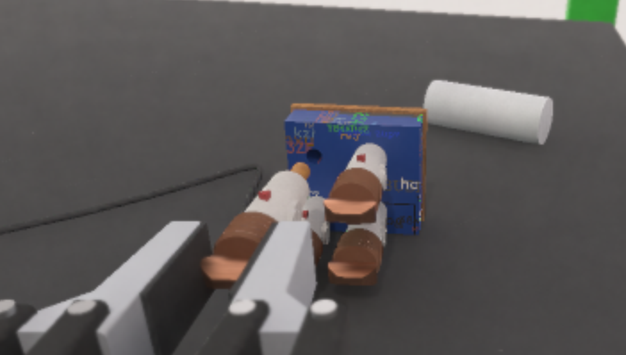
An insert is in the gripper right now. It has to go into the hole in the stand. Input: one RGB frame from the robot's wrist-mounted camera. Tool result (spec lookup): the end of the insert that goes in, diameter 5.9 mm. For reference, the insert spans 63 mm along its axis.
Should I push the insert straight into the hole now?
No. Swing the insert's tail end 2.6 degrees right and 3.4 degrees up in the image, pivoting on its tip. Shift the insert 3.6 mm left and 7.2 mm down in the image. Then guide it straight in.
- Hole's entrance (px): x=314, y=156
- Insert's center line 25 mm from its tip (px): x=278, y=206
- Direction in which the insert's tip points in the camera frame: [0.07, -0.49, 0.87]
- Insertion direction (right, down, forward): [0.03, -0.44, 0.90]
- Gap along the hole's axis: 30.0 mm
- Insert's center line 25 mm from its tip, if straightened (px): x=281, y=202
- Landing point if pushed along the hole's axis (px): x=321, y=138
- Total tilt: 4.2 degrees
